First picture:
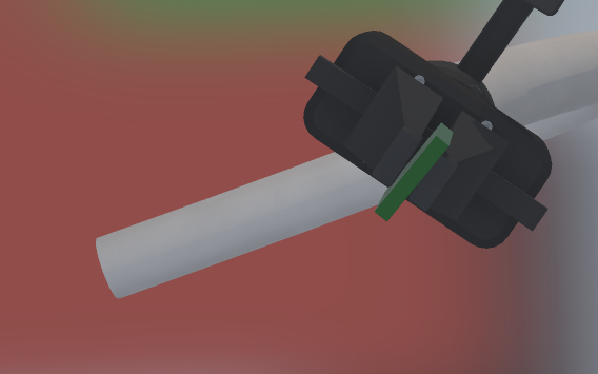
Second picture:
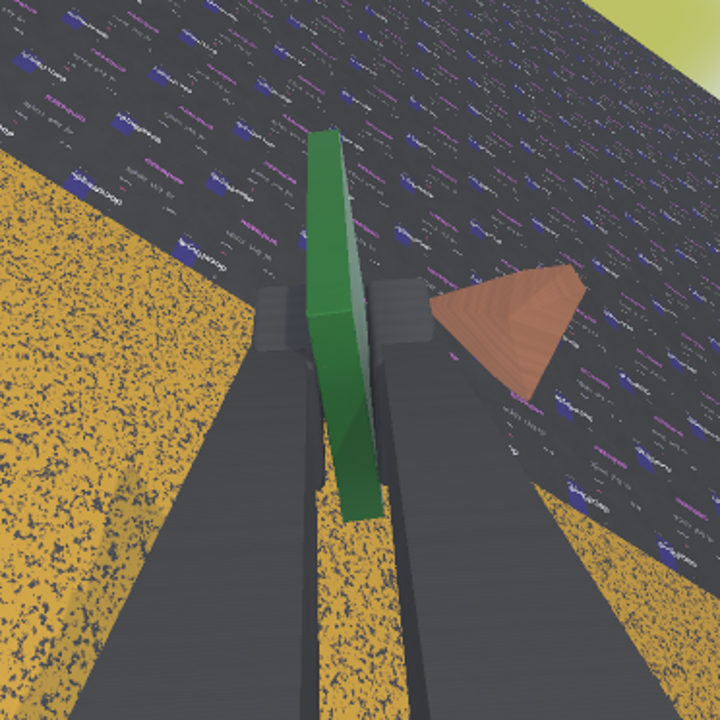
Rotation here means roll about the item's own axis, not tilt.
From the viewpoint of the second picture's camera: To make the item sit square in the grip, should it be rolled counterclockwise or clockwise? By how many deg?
5.1° clockwise

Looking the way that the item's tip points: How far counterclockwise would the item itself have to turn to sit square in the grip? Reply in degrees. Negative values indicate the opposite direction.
-5.1
